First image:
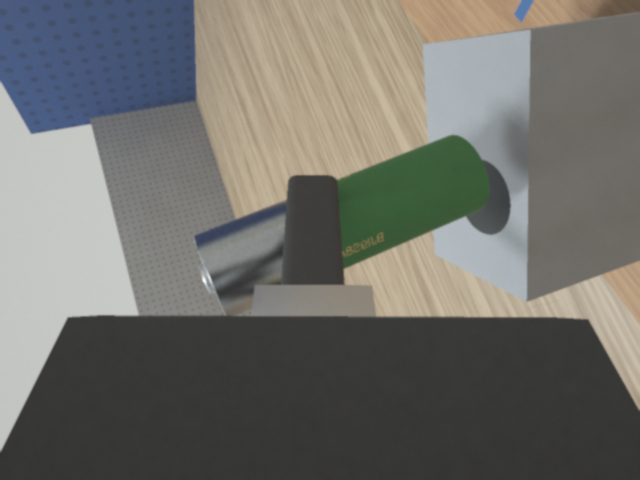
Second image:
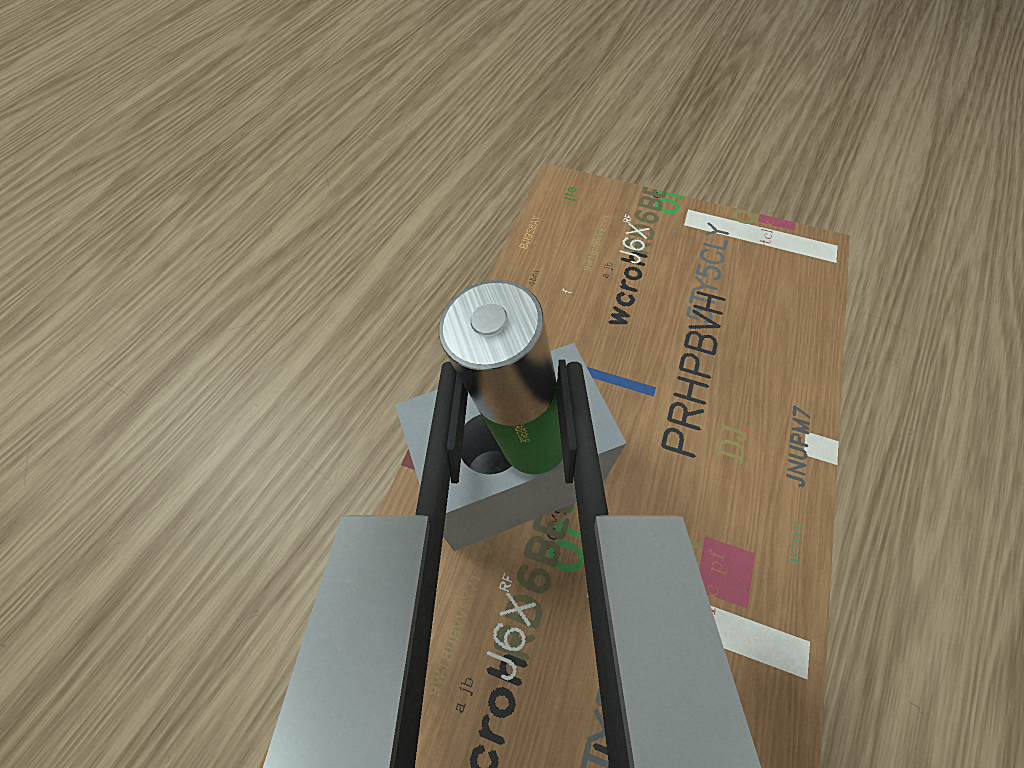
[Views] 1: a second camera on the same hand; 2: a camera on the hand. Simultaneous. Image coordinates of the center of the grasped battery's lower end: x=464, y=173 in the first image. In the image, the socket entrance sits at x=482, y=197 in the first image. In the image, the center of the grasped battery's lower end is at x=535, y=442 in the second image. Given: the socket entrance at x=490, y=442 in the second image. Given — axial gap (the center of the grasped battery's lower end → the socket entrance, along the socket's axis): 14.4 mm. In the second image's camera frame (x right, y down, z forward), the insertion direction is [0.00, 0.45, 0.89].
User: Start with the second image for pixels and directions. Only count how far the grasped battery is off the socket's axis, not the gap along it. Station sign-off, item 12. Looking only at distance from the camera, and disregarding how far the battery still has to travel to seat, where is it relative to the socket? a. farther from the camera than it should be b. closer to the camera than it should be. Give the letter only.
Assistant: b
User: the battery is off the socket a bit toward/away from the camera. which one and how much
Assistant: toward, 5.5 mm
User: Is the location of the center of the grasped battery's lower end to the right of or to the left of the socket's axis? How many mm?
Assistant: Right, 15.2 mm
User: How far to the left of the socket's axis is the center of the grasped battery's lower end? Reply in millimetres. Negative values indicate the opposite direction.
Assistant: -15.2
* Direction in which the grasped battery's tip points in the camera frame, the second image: [0.17, 0.44, 0.88]
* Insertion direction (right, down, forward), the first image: [0.92, -0.25, 0.30]
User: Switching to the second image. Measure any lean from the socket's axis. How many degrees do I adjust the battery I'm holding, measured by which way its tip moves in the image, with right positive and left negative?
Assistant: -10°
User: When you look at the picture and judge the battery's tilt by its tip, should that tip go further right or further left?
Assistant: The tip should go further left.
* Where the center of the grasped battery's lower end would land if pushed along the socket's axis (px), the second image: x=533, y=457
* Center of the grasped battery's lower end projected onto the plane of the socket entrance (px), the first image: x=508, y=161
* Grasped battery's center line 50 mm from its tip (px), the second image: x=507, y=369
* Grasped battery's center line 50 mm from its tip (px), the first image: x=288, y=245
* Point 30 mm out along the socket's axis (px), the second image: x=485, y=407
